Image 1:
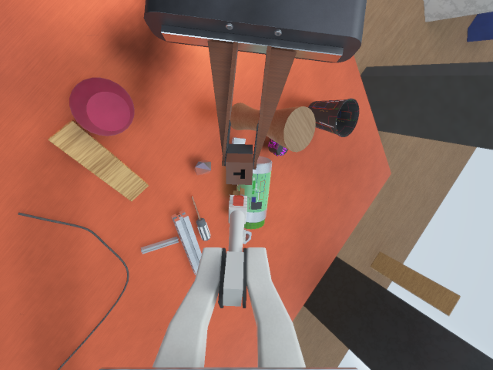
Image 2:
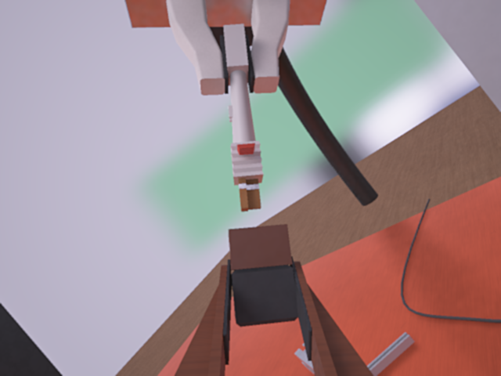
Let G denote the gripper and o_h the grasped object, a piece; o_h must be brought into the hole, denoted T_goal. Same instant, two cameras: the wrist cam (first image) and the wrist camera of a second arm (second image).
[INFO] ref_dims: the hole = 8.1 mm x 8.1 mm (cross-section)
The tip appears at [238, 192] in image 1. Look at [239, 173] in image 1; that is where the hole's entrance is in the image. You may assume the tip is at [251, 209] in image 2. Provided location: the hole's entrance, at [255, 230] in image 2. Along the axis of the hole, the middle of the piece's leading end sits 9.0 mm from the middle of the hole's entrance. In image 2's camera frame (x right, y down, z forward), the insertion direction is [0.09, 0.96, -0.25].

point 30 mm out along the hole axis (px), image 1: [237, 201]
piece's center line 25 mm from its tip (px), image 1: [237, 217]
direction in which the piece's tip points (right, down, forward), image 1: [0.00, -0.59, 0.81]
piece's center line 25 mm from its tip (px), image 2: [245, 147]
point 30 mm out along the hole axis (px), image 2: [247, 148]
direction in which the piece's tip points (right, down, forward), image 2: [0.09, 0.96, -0.25]
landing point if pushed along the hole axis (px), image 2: [253, 233]
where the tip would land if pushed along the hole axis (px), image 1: [239, 184]

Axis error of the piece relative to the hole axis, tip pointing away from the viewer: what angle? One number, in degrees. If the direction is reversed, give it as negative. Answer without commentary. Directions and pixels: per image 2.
0

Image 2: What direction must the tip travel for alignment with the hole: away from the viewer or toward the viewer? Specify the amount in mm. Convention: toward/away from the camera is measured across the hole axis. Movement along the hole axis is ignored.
toward, 9 mm

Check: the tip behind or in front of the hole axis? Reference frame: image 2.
behind

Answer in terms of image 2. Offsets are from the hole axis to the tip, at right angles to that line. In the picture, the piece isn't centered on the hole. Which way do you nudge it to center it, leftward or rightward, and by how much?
Rightward, 1 mm

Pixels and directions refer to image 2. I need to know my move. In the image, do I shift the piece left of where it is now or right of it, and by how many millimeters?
Right of it, 1 mm

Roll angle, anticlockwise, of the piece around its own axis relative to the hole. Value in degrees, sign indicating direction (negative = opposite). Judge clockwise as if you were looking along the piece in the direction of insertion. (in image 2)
-3
